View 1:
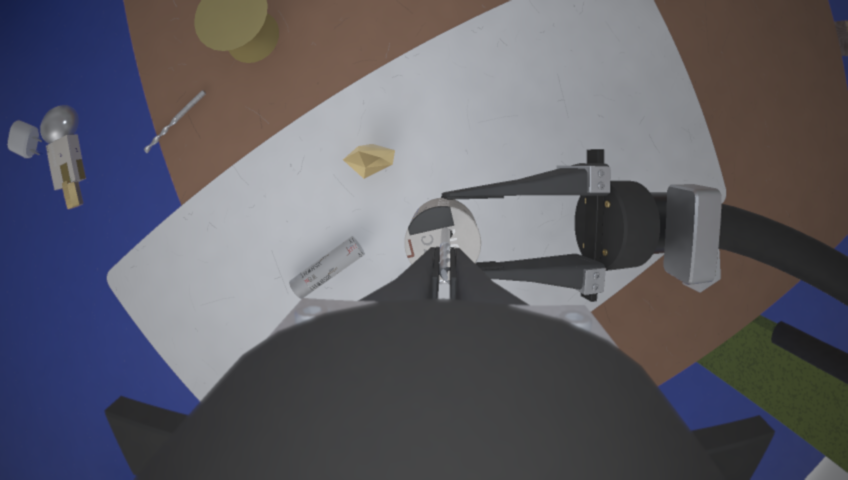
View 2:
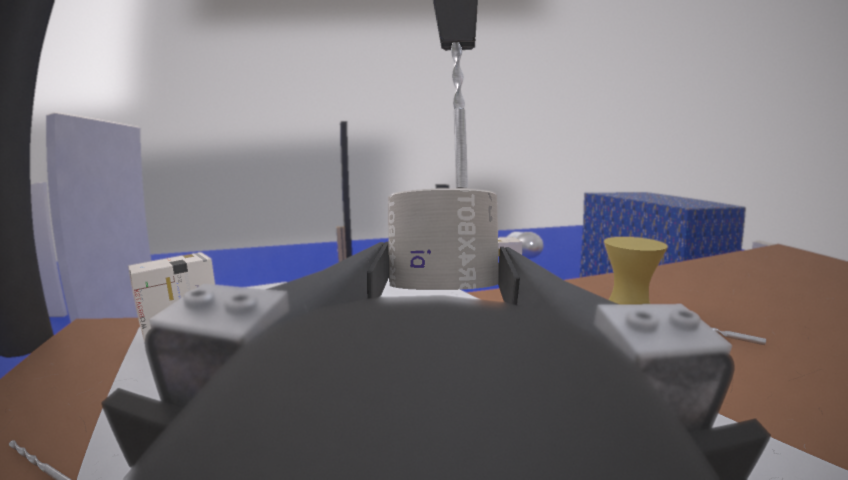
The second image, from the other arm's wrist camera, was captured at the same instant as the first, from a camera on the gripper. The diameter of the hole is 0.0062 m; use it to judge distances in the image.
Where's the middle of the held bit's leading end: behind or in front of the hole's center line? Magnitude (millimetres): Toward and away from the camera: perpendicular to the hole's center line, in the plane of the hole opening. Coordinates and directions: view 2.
1.0 mm behind

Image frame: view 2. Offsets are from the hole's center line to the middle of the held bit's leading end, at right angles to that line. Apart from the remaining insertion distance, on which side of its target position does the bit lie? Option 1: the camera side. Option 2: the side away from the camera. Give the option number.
2

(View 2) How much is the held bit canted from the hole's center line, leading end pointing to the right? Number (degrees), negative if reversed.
0
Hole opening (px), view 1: (447,233)
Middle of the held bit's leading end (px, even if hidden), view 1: (445,231)
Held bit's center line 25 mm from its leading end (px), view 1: (445,242)
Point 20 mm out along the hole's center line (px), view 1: (447,242)
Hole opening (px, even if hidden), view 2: (457,194)
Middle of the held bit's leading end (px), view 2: (462,188)
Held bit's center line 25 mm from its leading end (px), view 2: (460,127)
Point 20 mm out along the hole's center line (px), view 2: (456,144)
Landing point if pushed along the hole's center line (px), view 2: (462,194)
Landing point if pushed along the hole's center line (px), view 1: (445,230)
